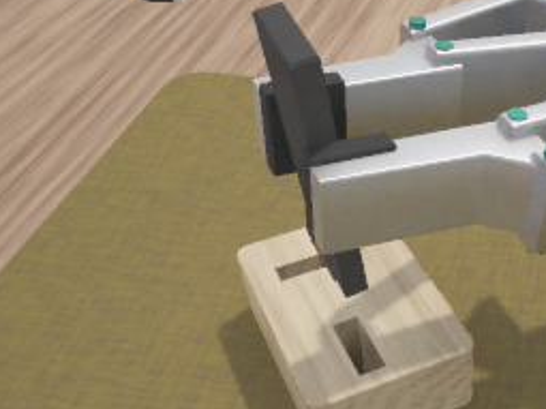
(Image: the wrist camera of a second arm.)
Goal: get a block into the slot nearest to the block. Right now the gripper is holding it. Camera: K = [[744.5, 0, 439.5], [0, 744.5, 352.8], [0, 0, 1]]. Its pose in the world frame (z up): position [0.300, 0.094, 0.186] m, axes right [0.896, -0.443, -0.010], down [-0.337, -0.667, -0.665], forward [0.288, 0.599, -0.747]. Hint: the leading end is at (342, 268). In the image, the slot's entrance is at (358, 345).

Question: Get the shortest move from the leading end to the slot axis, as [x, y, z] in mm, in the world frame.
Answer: [1.3, -0.2, 0.0]
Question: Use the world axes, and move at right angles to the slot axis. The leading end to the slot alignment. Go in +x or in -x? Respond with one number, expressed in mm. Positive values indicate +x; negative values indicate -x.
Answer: 1
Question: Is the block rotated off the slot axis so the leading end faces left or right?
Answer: right
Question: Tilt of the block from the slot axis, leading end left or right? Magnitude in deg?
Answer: right, 3.7°
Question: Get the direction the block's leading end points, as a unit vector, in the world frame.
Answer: [0.10, 0.12, -0.99]
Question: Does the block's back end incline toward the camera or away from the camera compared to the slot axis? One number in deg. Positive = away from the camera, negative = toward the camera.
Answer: -8.2
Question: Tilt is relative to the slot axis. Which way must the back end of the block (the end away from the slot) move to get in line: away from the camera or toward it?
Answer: Away from the camera
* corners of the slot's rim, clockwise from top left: (331, 325), (357, 316), (386, 366), (359, 376)
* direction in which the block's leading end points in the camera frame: [0.05, 0.54, 0.84]
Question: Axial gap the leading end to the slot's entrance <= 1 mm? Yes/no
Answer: no
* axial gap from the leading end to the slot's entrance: 30 mm
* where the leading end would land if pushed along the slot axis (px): (353, 346)
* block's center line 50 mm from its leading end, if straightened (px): (317, 90)
